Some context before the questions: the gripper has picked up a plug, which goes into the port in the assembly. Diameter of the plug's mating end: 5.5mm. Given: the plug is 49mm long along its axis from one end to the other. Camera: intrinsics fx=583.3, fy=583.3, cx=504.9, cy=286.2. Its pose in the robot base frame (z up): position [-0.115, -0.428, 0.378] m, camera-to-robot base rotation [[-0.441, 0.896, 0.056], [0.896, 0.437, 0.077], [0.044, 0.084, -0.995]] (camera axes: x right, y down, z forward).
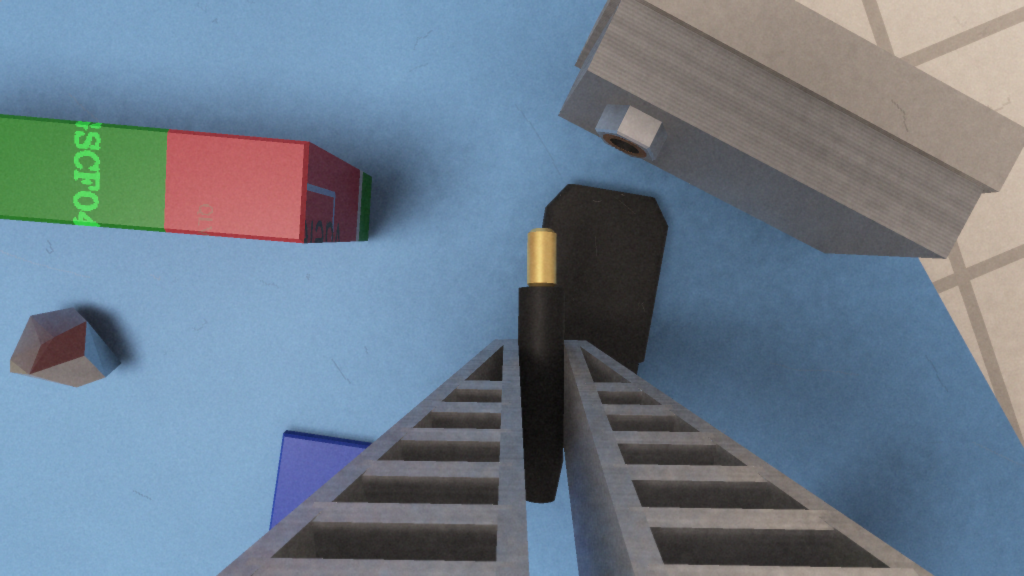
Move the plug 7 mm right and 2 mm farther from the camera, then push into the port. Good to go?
Not yet. Tilt the plug's back end 26° left and 8° farther from the camera, pivoting on its tip. Then make that move, and slide it straight in.

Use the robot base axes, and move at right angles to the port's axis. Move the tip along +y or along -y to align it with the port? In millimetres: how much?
7 mm +y

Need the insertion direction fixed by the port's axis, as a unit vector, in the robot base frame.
[-1.00, 0.00, 0.00]

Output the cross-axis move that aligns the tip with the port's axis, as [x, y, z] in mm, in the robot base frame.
[0.0, 7.1, -1.4]
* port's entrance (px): (624, 145)
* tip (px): (542, 229)
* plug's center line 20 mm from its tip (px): (541, 337)
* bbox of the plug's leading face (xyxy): [531, 227, 552, 231]
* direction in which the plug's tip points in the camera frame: [0.01, -1.00, 0.09]
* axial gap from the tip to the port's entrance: 21 mm
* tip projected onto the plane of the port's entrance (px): (592, 127)
